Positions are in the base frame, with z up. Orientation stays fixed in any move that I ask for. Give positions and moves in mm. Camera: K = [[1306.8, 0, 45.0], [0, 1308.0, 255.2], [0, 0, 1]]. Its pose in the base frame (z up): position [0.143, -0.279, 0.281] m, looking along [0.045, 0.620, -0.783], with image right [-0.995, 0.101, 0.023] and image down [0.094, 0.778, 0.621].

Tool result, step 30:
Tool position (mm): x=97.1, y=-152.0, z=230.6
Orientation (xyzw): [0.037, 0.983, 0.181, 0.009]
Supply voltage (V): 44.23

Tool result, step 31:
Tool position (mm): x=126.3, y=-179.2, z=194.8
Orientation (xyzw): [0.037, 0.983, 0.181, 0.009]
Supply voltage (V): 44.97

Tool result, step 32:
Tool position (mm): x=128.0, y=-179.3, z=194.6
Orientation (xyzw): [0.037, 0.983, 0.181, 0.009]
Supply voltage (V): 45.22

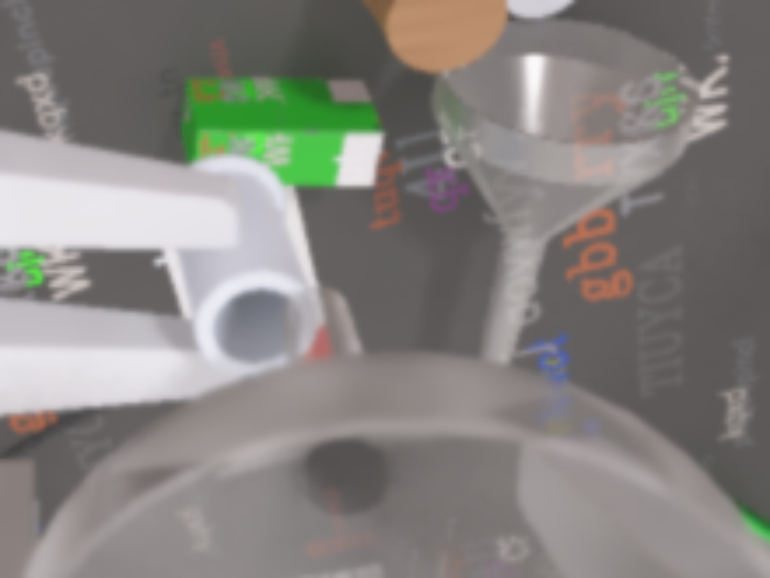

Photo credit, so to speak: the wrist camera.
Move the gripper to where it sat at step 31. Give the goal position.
x=126.3, y=-179.2, z=194.8
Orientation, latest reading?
[0.037, 0.983, 0.181, 0.009]
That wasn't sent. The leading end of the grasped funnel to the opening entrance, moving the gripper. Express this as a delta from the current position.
x=6.6, y=6.0, z=-5.7
